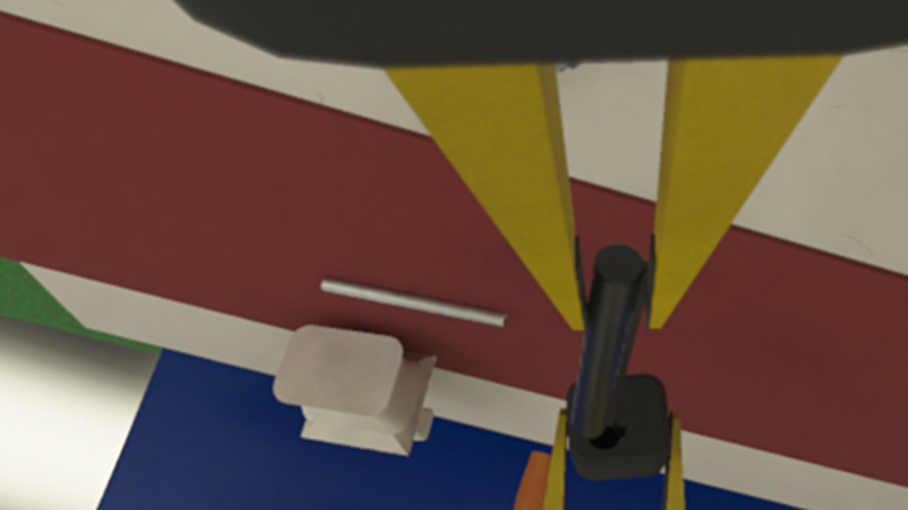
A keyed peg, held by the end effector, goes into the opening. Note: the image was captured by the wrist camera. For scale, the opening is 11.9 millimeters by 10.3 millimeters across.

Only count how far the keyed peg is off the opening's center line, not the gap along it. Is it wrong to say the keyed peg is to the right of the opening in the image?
Yes
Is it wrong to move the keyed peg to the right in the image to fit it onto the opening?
No
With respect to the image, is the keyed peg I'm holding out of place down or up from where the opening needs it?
down
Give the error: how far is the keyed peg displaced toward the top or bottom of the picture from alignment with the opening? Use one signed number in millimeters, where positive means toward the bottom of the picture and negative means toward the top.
+1.6 mm
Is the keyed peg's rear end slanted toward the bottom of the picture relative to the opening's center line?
no
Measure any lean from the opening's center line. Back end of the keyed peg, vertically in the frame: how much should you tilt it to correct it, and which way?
10°, down
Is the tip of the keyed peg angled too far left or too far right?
Too far left
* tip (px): [588, 422]
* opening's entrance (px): [604, 433]
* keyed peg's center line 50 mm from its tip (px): [605, 337]
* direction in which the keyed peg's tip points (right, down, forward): [-0.07, 0.48, 0.87]
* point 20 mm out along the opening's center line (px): [602, 419]
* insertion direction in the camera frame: [0.04, 0.32, 0.95]
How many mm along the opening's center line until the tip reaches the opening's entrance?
Unclear when looking along the axis: probably 11 to 37 mm. A side view would settle it.
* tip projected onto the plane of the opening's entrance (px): [591, 438]
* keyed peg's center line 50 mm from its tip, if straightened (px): [579, 375]
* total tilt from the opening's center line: 12°
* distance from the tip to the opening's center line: 3.9 mm
